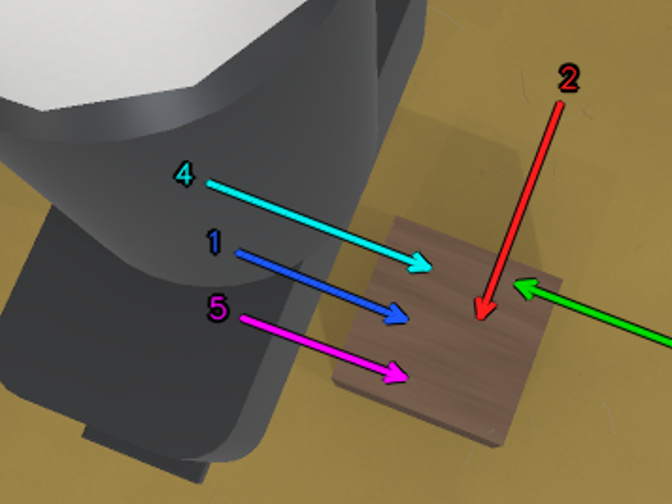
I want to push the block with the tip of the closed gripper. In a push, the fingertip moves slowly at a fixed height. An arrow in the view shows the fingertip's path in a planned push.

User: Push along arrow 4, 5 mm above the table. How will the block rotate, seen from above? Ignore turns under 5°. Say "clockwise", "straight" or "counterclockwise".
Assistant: clockwise
